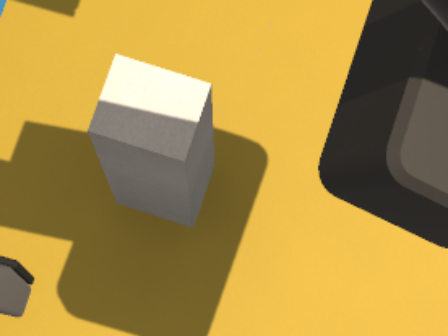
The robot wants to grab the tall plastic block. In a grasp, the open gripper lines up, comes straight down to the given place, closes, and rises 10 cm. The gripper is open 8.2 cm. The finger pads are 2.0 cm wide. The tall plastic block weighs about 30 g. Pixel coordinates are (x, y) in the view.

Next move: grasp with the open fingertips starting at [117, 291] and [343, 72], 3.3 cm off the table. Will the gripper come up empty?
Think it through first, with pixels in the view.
Way in: clear.
The fingers overlap it by 4.4 cm from their tips.
They meet a corner or a slope.
That's too steep for friction to hold.
Answer: Yes
